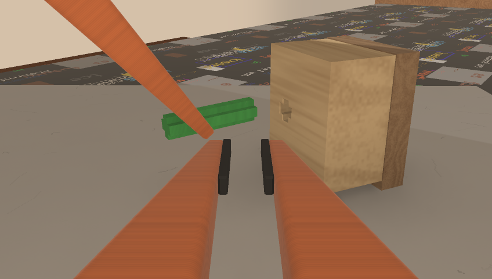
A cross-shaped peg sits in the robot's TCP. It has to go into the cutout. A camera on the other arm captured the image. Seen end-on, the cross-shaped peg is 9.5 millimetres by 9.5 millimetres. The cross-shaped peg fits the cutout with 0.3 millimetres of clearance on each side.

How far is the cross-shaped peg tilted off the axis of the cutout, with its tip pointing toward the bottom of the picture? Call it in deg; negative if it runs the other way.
-4
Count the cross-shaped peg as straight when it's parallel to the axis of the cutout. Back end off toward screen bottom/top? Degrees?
Toward screen bottom, 4°
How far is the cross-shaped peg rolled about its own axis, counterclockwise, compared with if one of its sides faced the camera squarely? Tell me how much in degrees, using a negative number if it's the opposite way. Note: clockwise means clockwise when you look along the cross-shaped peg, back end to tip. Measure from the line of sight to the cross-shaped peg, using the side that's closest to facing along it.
-23
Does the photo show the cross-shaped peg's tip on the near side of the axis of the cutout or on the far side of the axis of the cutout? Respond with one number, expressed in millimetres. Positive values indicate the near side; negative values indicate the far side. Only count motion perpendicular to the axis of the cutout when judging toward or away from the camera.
-1.1
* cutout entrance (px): [285, 111]
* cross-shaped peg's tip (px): [251, 108]
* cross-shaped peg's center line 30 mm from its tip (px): [187, 122]
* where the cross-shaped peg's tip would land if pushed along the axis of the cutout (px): [283, 104]
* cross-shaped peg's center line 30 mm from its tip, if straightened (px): [185, 118]
